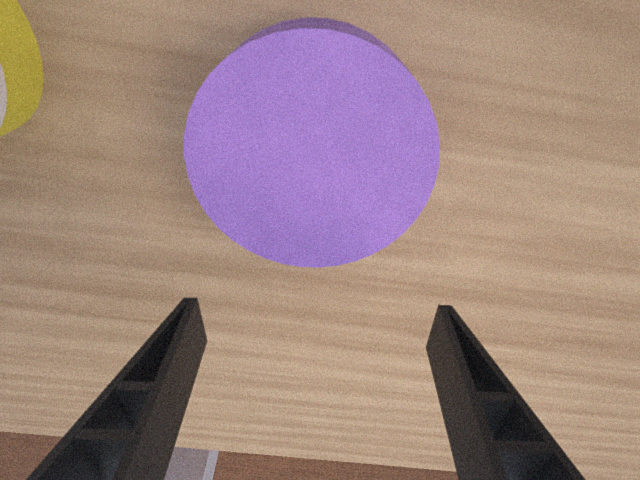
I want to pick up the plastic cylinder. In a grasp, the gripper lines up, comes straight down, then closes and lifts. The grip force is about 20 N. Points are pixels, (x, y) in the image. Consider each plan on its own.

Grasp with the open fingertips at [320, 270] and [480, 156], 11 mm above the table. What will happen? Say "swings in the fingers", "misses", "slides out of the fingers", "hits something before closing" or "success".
slides out of the fingers

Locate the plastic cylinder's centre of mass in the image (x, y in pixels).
[312, 155]

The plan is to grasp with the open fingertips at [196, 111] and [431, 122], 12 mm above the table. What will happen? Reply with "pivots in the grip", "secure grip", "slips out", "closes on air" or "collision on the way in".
collision on the way in
